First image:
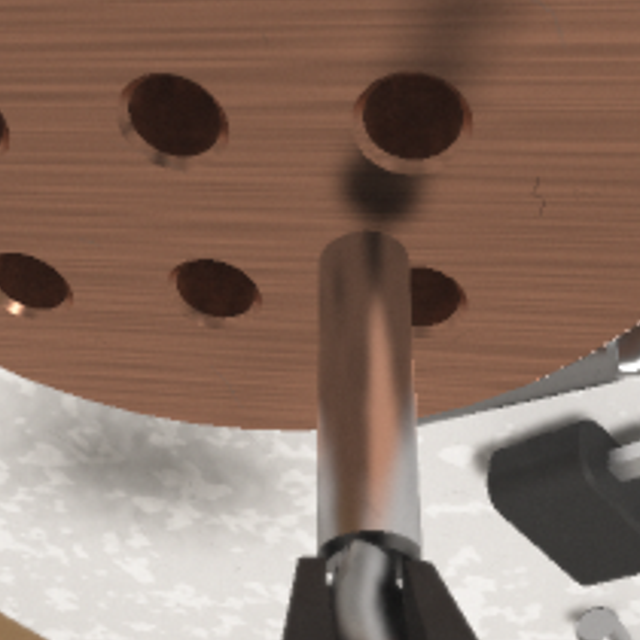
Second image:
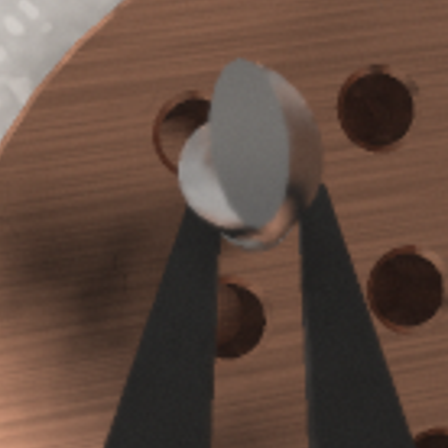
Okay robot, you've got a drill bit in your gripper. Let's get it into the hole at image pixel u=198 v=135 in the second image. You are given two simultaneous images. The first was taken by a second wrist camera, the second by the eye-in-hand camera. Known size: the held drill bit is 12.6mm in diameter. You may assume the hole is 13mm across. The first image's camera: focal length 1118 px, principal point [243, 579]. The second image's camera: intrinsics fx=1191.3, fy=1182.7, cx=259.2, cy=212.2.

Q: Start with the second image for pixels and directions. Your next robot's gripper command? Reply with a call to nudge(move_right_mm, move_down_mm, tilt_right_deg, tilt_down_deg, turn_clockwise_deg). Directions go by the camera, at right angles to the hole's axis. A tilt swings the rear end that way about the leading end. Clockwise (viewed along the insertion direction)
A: nudge(-8.7, -13.7, 9, 1, 0)
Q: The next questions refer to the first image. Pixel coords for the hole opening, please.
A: [416, 303]
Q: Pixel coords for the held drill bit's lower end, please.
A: [363, 257]
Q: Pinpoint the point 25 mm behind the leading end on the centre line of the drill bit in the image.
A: [366, 401]
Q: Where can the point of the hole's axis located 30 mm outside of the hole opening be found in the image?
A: [389, 462]
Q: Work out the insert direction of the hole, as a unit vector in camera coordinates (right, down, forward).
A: [0.20, -0.86, 0.47]
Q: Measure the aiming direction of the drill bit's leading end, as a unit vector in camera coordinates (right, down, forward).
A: [0.04, -0.88, 0.47]
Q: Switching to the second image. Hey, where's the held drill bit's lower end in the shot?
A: [255, 214]
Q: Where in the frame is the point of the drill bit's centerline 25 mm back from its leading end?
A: [254, 206]
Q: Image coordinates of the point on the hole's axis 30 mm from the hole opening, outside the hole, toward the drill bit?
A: [222, 114]
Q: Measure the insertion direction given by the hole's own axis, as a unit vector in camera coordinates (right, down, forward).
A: [-0.16, 0.04, 0.99]
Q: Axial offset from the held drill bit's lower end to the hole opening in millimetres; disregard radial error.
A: 6 mm
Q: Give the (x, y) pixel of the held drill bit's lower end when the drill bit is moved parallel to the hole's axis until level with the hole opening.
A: [249, 216]
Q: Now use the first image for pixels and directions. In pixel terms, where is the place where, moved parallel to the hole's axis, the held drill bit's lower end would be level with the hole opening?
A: [369, 227]
